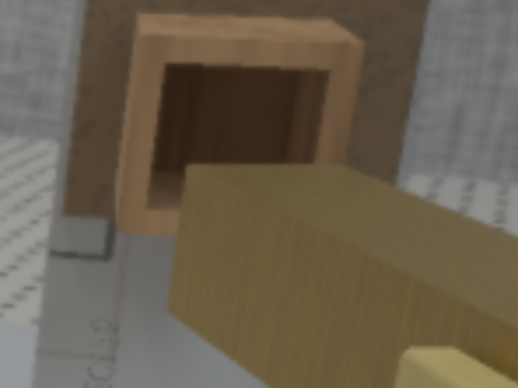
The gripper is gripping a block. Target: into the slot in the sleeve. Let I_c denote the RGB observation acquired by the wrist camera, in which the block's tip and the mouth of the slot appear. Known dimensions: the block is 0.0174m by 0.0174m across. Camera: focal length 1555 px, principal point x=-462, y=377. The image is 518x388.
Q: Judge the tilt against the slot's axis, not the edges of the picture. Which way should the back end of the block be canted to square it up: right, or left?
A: It should be canted left.
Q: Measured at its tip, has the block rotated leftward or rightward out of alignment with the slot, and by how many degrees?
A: Leftward, 20°
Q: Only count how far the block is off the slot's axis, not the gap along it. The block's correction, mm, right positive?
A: 3 mm
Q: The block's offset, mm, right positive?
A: -3 mm
